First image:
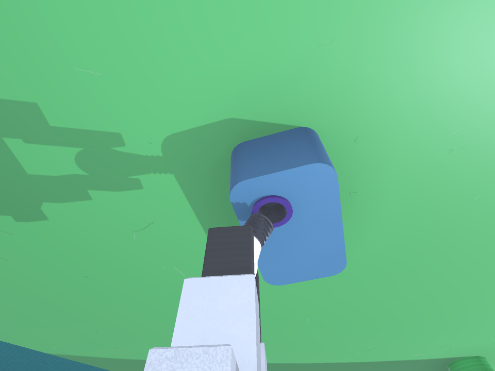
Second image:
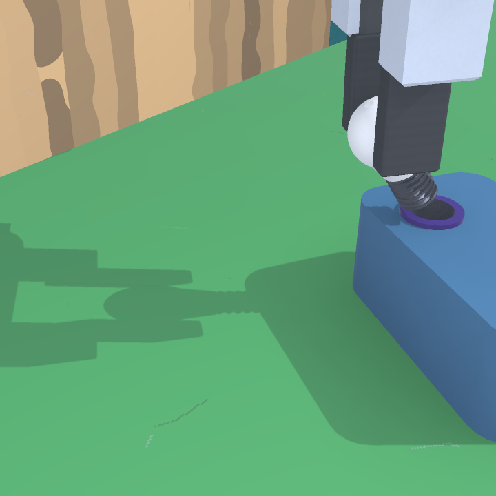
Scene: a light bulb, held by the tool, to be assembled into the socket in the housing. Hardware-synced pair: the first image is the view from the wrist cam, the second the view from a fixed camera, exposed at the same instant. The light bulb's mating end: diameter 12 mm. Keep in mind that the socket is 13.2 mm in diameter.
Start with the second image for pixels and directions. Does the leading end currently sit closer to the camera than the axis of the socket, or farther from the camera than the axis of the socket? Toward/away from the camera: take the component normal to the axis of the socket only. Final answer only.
Closer

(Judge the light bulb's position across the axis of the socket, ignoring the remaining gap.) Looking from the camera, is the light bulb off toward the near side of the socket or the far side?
Near side

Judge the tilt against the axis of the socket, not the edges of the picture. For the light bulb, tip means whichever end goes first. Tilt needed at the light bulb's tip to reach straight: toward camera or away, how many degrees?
Toward, 16°

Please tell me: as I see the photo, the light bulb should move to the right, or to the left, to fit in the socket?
To the right

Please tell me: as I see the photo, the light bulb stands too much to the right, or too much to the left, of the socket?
Too much to the left

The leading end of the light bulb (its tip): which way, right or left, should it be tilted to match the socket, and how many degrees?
Left, 28°

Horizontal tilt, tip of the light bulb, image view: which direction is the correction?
Left

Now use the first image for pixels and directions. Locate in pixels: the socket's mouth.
(272, 213)

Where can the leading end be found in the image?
(261, 222)

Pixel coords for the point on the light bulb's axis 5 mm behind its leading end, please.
(256, 230)

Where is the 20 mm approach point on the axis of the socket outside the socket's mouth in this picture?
(277, 248)

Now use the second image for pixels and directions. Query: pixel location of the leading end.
(418, 196)

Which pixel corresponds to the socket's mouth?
(431, 209)

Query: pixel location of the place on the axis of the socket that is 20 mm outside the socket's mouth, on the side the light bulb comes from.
(442, 146)

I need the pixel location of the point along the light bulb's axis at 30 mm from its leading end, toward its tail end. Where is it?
(375, 117)

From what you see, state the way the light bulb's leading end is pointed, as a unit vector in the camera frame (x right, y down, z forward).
[0.52, 0.66, 0.54]

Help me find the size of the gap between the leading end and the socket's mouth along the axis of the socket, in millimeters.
4.9 mm

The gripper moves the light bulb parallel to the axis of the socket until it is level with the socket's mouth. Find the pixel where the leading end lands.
(416, 211)

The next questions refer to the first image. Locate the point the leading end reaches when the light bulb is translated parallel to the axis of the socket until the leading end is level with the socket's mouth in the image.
(261, 215)

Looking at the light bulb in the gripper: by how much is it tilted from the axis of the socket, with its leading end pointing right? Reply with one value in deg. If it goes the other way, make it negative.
+32
